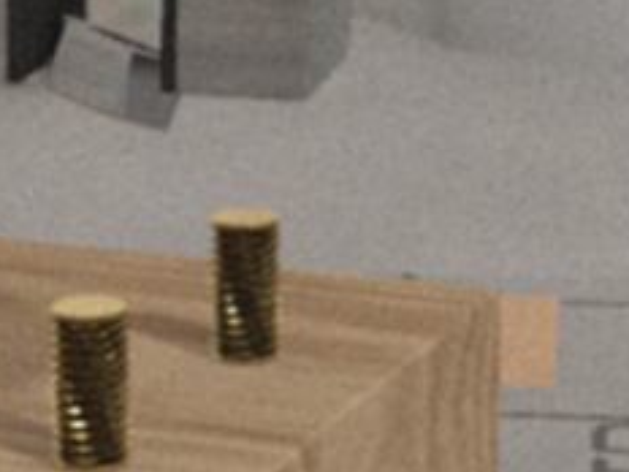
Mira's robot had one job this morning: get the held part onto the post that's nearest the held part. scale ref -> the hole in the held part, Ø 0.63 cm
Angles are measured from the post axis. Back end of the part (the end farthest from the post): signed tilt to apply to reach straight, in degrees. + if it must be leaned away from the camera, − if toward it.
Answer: -5°

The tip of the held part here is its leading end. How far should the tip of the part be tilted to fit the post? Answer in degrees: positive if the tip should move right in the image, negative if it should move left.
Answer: +22°

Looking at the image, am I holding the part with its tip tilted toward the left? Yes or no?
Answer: Yes

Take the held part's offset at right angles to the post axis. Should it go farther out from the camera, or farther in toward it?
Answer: Farther in toward the camera, 1 mm.

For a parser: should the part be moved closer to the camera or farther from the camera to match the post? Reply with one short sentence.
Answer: It should be moved closer to the camera.

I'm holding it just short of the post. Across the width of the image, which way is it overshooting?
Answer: To the right.

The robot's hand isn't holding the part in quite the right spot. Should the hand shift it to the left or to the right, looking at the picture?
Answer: It should shift it to the left.
